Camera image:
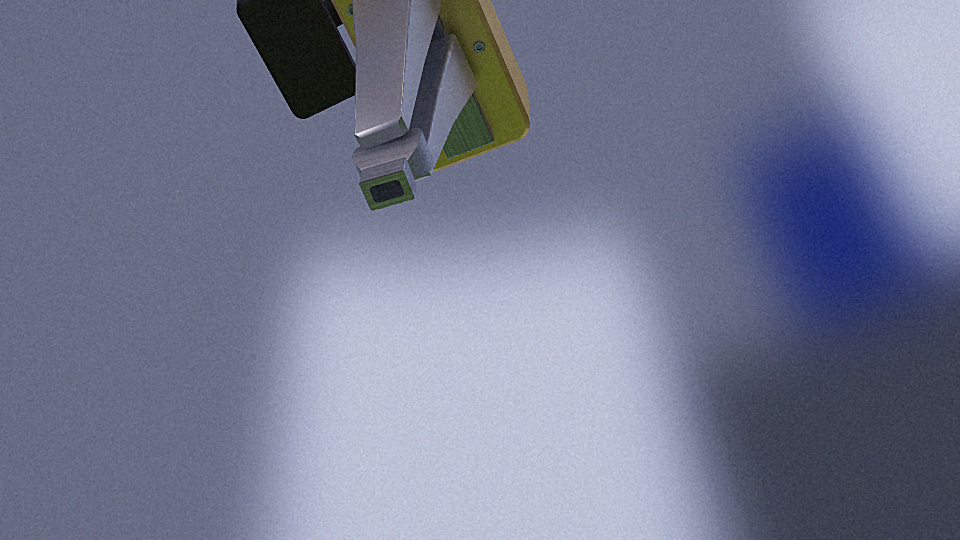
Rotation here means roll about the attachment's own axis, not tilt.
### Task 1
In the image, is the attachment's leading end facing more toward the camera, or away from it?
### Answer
Toward
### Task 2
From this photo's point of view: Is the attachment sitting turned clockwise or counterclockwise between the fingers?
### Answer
Clockwise
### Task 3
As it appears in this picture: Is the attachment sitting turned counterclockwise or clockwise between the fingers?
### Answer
Clockwise
